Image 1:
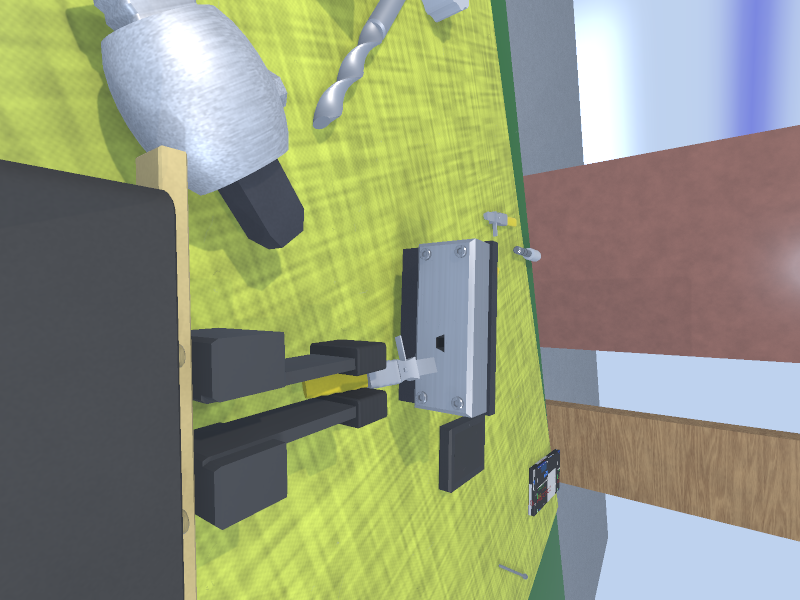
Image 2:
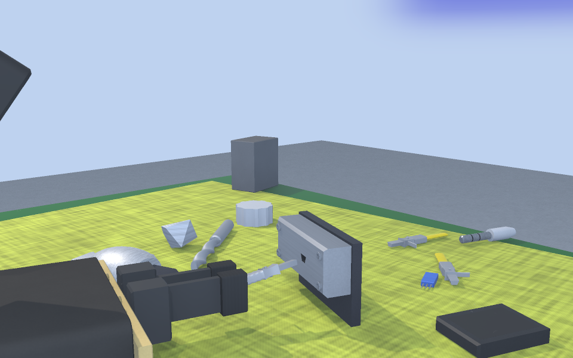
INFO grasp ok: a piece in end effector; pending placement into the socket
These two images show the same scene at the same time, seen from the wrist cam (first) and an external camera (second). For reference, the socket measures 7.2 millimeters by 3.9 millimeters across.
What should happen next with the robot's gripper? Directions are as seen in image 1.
Tilt the piece's tail end 11.3 deg toward the viewer, pivoting on its tip. Roll it 16.9 deg clockwise, as seen from its tail end. Move the piece 9.0 mm toward the top of the picture and 0.5 mm away from the viewer. Then push it straight in.
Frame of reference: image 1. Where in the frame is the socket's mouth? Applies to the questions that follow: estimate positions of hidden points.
(440, 342)
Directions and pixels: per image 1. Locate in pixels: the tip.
(433, 365)
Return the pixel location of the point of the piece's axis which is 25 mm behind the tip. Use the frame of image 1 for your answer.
(387, 373)
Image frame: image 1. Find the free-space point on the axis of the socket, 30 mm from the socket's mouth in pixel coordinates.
(399, 345)
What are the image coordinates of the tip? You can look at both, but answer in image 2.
(295, 261)
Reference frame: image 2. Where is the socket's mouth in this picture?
(303, 258)
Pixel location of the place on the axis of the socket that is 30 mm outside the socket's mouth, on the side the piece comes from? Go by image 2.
(255, 264)
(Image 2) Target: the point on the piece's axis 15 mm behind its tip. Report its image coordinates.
(272, 270)
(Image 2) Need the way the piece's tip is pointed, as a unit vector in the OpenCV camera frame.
[0.89, -0.27, 0.37]
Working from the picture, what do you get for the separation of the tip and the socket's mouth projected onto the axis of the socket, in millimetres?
8.7
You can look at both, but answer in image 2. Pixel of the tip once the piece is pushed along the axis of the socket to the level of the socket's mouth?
(309, 260)
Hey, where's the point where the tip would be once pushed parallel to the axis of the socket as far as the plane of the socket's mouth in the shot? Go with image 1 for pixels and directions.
(443, 363)
